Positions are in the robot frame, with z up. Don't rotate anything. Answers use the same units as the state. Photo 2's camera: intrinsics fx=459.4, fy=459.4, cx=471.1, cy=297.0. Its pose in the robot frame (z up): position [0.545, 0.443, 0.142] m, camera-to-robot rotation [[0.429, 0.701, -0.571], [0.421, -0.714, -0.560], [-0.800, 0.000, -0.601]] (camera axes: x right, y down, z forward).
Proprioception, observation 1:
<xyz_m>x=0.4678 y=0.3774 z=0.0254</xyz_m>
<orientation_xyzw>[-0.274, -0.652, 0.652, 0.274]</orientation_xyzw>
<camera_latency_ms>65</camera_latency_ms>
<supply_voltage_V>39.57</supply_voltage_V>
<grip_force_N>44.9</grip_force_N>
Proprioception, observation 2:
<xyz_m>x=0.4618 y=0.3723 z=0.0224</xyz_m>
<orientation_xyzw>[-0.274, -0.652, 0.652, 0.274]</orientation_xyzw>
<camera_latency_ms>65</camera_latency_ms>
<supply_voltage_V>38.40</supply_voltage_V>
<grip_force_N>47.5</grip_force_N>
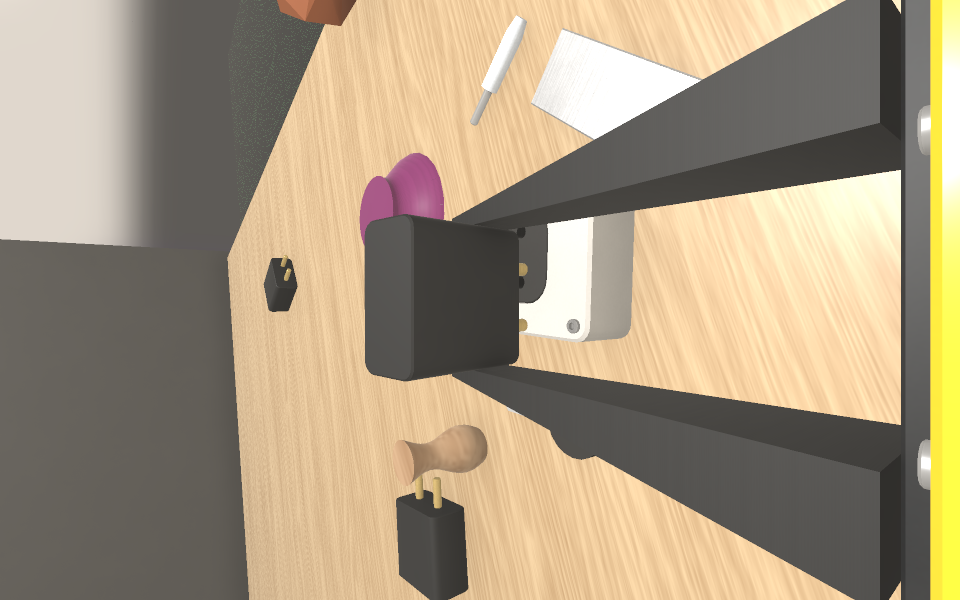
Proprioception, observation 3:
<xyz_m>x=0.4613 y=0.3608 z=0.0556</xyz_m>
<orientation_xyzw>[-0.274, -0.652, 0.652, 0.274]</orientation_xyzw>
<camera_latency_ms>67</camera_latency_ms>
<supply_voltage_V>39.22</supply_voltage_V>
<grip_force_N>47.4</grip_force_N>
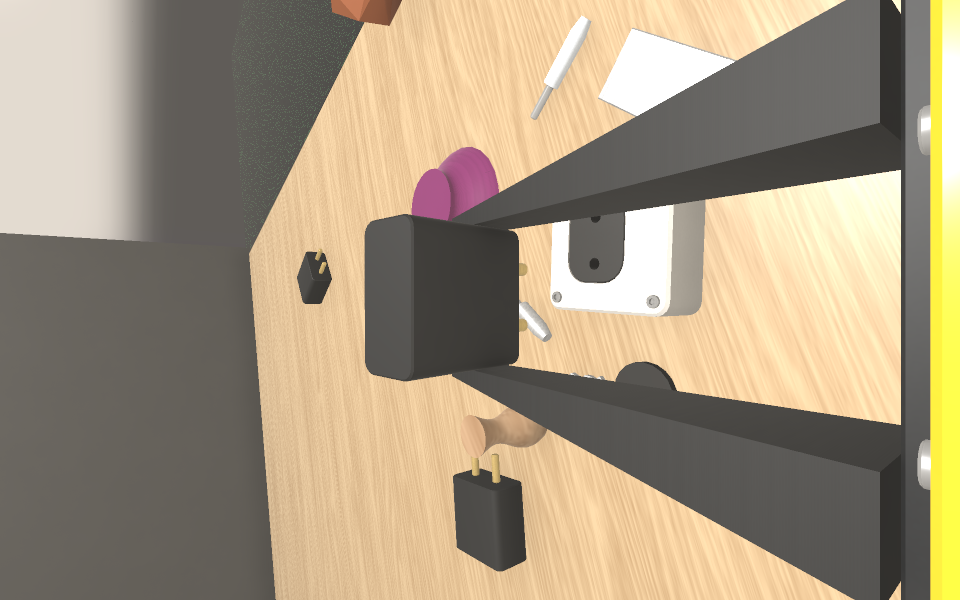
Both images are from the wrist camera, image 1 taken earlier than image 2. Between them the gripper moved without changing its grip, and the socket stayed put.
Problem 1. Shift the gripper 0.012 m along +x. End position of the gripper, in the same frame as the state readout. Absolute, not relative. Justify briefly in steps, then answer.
Now at x=0.4613 y=0.3608 z=0.0556
Move by x=0.0120 y=0.0000 z=0.0000
x: 0.4613 + 0.0120 = 0.4733
y: 0.3608 + 0.0000 = 0.3608
z: 0.0556 + 0.0000 = 0.0556
Answer: x=0.4733 y=0.3608 z=0.0556
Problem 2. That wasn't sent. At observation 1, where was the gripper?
x=0.4678 y=0.3774 z=0.0254
